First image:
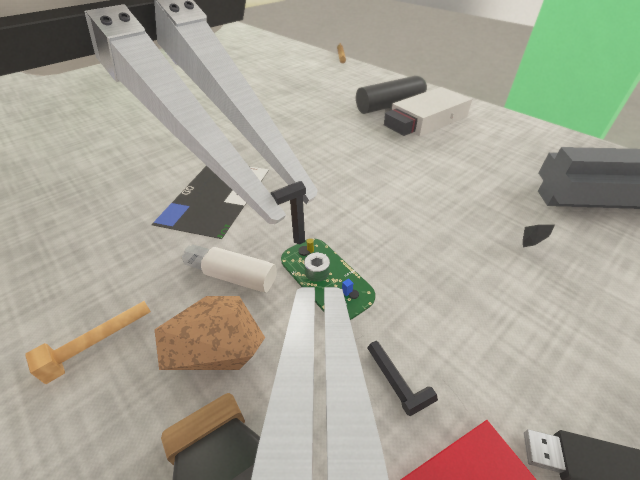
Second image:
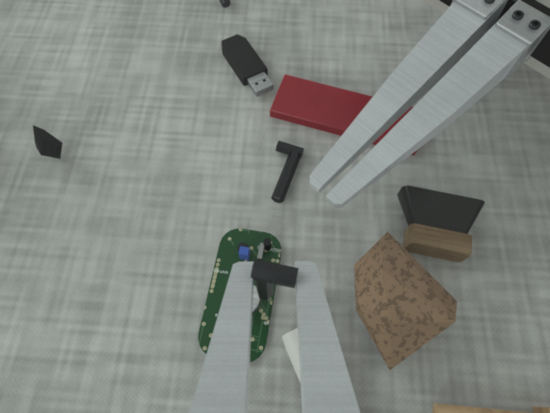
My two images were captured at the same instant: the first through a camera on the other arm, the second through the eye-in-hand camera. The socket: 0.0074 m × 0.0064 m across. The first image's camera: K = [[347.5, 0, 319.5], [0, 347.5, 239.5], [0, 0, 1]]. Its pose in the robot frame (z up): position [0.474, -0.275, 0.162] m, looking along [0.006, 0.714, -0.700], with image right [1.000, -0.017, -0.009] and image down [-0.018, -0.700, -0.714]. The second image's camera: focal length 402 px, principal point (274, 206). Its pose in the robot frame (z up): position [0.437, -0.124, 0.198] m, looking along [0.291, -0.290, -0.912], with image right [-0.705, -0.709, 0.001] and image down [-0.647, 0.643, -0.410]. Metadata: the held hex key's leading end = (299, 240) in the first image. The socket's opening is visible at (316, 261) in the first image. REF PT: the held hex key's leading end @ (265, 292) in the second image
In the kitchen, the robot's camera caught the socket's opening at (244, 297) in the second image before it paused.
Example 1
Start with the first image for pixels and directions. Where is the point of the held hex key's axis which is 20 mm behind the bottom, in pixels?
(297, 210)
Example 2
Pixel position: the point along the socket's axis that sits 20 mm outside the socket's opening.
(316, 236)
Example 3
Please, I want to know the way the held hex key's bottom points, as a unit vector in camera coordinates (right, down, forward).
[0.01, 0.71, 0.70]
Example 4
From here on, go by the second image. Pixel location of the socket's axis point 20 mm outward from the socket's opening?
(240, 287)
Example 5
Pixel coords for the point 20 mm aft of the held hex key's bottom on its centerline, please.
(264, 280)
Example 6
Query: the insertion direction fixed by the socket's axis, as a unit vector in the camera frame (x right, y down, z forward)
[0.00, 0.41, 0.91]
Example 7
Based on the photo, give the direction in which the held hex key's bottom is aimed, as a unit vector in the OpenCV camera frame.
[0.00, 0.41, 0.91]
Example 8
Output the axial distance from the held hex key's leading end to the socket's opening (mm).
23 mm
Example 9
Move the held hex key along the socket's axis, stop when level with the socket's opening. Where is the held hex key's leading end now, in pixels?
(266, 302)
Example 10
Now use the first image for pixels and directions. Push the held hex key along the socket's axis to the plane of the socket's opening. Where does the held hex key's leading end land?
(301, 268)
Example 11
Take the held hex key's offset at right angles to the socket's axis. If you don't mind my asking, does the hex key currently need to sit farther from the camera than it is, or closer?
farther
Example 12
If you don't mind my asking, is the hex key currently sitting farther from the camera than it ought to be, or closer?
closer
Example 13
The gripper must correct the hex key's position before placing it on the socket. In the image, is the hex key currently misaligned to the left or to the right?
To the left
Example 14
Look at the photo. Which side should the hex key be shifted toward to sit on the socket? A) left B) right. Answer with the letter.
B
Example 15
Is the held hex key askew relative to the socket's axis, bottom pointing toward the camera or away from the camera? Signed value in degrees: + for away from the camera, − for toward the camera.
0
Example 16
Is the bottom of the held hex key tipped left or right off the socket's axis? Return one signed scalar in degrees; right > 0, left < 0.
0
